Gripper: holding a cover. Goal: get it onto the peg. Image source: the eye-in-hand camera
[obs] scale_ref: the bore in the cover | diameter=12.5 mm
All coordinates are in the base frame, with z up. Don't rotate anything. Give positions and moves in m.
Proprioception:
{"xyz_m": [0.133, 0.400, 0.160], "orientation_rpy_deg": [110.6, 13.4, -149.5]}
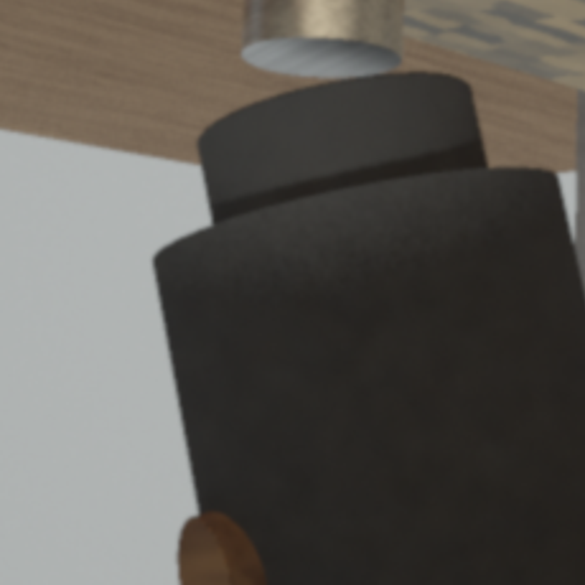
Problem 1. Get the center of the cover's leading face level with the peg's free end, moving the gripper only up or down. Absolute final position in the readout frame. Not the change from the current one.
[0.133, 0.400, 0.156]
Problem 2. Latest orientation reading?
[110.6, 13.4, -149.5]
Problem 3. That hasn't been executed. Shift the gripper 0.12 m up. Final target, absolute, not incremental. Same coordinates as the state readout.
[0.133, 0.400, 0.280]
